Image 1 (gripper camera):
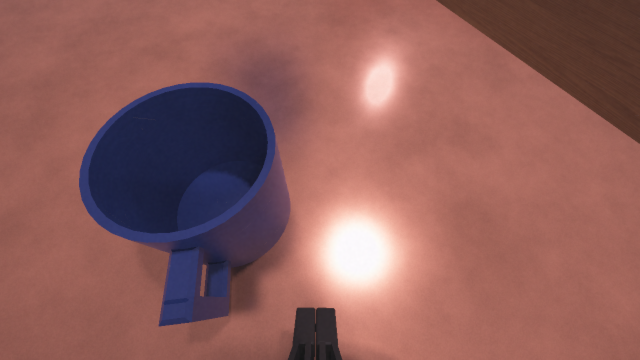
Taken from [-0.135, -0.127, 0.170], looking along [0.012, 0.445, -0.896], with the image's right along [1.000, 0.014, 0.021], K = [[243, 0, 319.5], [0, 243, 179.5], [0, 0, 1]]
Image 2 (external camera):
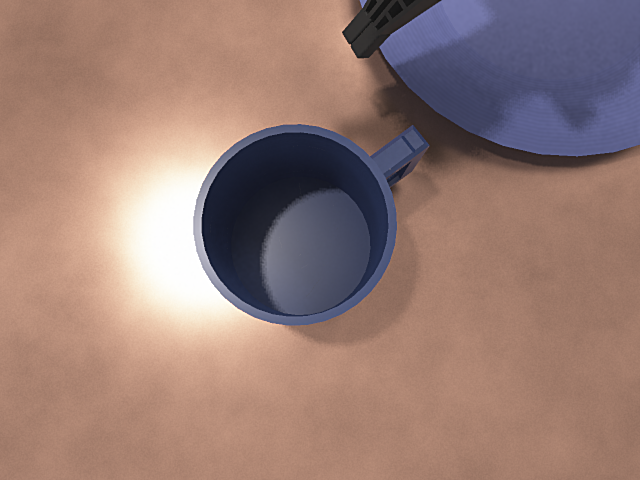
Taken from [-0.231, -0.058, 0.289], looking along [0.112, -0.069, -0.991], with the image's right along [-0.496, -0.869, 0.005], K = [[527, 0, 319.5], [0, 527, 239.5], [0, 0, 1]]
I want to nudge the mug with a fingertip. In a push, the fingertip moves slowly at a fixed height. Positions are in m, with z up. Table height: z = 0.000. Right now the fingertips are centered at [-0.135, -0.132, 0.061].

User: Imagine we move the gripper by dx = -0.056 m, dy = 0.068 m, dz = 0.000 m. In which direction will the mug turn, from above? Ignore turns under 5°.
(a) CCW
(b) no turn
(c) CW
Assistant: a
